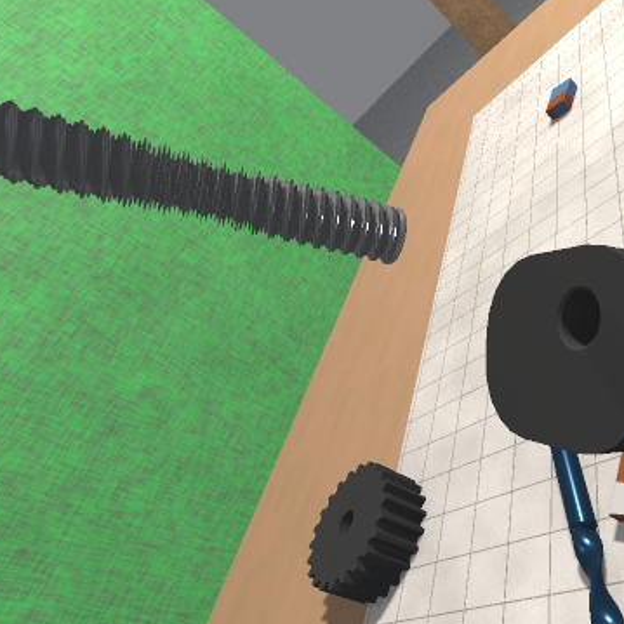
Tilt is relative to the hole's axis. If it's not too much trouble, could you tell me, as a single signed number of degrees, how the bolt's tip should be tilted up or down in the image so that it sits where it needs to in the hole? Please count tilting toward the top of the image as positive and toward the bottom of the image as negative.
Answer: +5.1°

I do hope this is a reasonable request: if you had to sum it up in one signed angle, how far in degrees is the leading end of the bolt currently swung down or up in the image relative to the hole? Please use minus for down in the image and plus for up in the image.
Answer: -5.1°

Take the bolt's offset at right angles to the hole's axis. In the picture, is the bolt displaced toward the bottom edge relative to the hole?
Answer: No

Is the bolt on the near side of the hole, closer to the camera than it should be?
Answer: No

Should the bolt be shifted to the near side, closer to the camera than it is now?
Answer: Yes

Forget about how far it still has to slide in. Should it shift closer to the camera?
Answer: Yes

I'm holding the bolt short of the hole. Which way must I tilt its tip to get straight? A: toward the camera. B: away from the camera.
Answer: B
